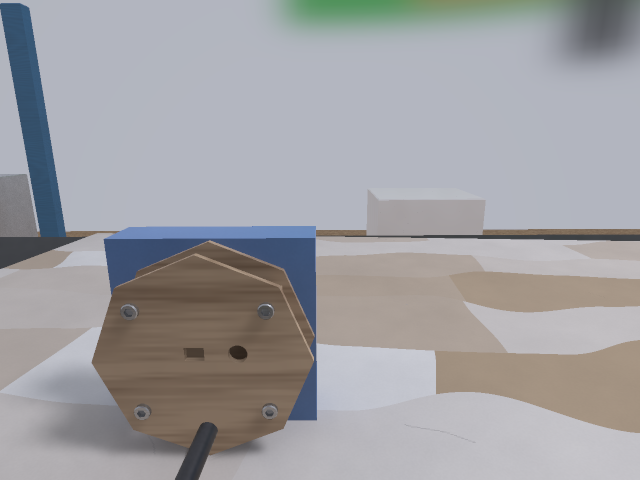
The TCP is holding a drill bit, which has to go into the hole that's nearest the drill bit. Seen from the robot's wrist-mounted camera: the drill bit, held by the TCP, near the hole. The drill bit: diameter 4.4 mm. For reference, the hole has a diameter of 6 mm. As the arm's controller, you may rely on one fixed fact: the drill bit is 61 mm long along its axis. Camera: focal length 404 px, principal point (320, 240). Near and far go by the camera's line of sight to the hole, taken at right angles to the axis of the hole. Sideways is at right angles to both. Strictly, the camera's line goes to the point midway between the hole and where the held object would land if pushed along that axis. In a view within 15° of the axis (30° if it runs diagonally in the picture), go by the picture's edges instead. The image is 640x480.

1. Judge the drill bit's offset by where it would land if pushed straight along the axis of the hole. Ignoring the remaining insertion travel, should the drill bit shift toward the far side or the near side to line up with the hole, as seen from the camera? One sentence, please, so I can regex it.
It should shift toward the near side.
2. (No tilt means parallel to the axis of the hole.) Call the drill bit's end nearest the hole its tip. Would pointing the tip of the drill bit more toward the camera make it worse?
Yes
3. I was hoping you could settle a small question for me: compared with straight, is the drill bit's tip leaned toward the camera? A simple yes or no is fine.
Yes
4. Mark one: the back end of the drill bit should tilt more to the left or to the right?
right
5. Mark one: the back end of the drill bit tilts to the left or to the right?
left
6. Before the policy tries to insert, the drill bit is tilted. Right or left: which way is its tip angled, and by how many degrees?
Right, 3 degrees
